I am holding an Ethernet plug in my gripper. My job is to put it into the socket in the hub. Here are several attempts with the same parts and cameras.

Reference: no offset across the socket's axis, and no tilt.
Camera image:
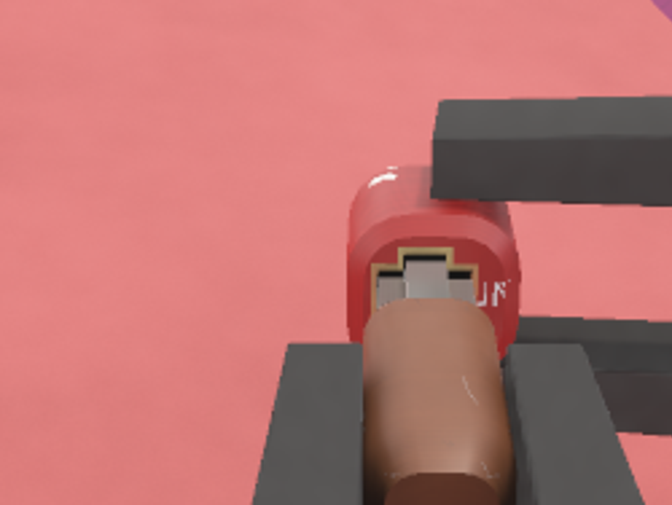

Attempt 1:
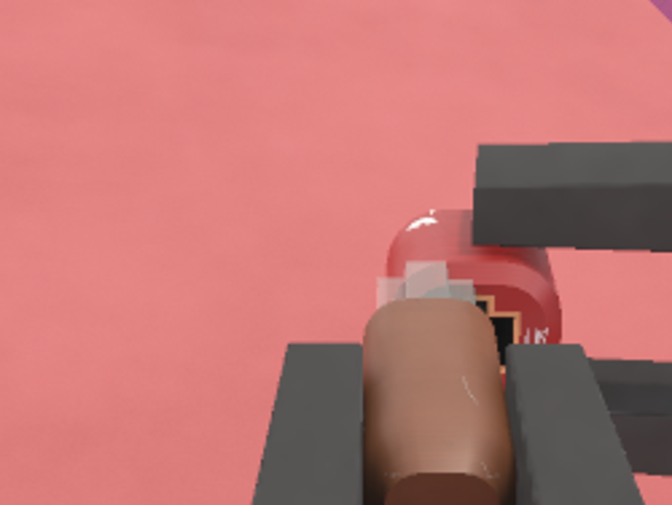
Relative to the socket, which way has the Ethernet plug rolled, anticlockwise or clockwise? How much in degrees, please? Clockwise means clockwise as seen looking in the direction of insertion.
0°
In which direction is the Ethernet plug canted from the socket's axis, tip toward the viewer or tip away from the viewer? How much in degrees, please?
0°
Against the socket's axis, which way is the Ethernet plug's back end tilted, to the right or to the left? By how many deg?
0°
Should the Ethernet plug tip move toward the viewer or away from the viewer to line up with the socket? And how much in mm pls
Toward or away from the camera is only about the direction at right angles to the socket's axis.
Away, 6.0 mm
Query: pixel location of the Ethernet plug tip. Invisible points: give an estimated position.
(424,302)
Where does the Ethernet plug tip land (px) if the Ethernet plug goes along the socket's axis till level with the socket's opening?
(424,302)
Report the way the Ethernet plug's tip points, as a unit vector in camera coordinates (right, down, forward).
[0.03, -0.45, 0.89]
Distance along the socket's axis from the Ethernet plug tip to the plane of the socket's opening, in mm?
0.1 mm

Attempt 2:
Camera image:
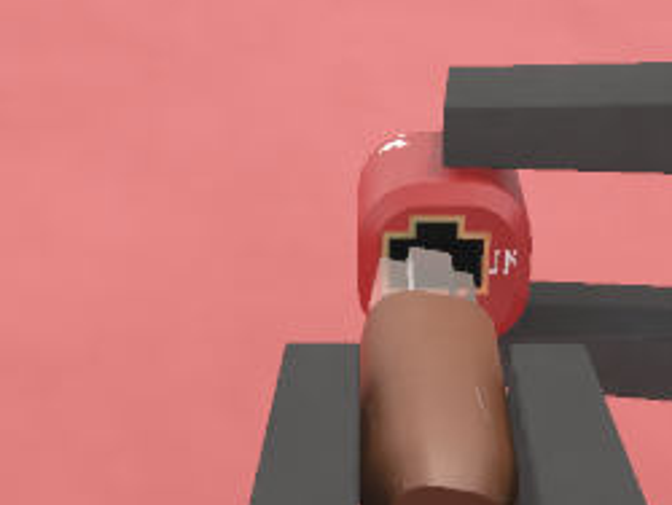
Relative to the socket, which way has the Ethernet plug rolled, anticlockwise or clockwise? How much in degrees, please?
Clockwise, 11°
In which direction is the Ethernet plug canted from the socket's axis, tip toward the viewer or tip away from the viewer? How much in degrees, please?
Toward, 2°
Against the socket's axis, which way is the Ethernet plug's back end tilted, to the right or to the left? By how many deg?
0°
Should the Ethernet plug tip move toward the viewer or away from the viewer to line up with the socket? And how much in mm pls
Toward, 1.0 mm
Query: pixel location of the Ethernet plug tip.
(420,288)
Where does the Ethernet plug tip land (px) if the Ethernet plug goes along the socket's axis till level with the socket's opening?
(419,272)
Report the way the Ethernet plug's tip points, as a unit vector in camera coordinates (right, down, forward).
[0.01, -0.51, 0.86]
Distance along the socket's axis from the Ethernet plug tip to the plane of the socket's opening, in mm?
5.0 mm
